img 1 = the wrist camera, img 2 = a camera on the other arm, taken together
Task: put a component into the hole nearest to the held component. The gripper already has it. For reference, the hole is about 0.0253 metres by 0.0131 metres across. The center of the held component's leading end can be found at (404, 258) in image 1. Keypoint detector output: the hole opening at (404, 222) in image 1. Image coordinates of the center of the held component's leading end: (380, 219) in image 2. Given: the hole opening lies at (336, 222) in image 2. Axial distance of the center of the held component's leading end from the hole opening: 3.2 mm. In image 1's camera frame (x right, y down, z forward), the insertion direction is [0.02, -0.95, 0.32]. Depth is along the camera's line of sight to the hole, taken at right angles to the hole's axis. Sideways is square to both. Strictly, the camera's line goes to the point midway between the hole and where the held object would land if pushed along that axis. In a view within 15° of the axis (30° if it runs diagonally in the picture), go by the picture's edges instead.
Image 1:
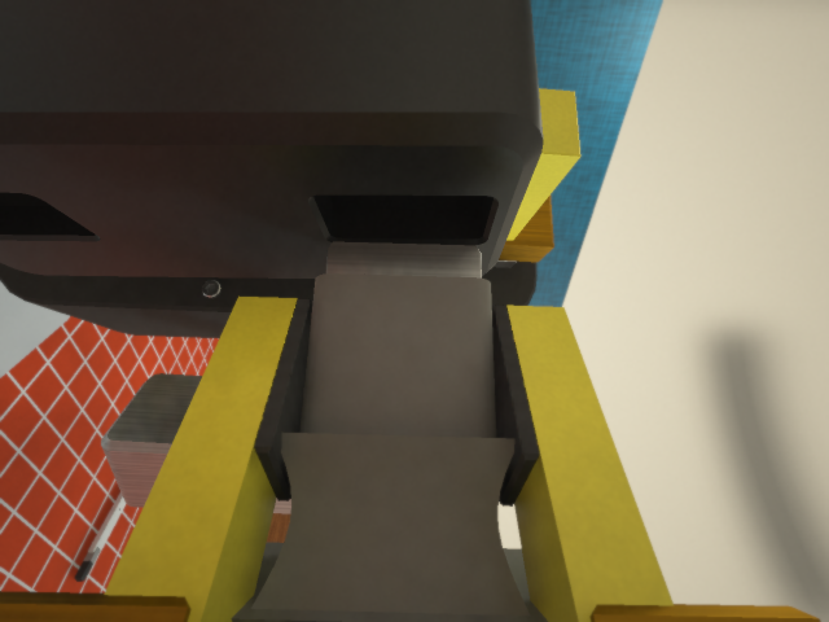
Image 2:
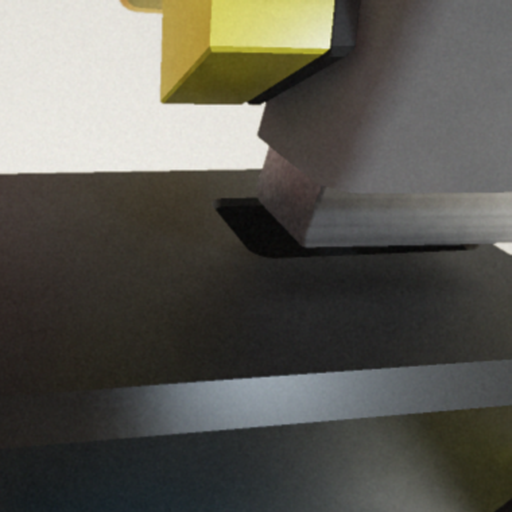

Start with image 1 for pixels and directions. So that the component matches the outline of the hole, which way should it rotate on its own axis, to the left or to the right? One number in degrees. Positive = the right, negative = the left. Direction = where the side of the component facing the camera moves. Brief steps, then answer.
Across its tip, its midline runs from (337, 256) to (472, 260)
Matched to the hole, that would run from (337, 257) to (472, 259)
So it's rolled about 2° to the right
=> -2
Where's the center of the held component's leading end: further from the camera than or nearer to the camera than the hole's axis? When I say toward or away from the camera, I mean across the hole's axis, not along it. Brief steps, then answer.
Image 1: tip at (404, 258), hole at (404, 222)
Image 2: tip at (380, 219), hole at (336, 222)
Let g be the gap along the axis, d the offset away from image 1's camera, and s the offset to the right in image 1
s ≈ 0.2 mm
In image 1 it looks 5.7 mm out along the axis: 0.87 g + 0.5 d = 5.7
In image 2 it looks 1.3 mm out along the axis: 0.93 g - 0.3 d + 0.23 s = 1.3
Solving: g = 3.2 mm, d = 5.8 mm
=> further
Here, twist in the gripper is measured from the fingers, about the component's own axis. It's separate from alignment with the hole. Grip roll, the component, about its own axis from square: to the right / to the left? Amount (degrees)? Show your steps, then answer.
Across its tip, its midline runs from (337, 256) to (472, 260)
Square in the fingers, that would run from (337, 255) to (471, 260)
So it's rolled about 1° to the left
=> left, 1°
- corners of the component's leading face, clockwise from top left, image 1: (331, 241), (477, 245), (467, 272), (341, 269)
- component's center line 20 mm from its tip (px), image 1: (400, 381)
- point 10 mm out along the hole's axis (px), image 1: (402, 283)
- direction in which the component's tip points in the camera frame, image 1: [0.02, -0.95, 0.32]
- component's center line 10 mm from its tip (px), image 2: (432, 116)
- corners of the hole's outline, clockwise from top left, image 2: (213, 201), (396, 196), (477, 246), (259, 255)
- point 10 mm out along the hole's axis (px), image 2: (375, 133)
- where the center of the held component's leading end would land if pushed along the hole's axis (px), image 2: (366, 247)
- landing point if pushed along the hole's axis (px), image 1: (405, 240)
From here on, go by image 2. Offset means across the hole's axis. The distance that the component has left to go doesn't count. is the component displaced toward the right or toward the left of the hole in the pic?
toward the right
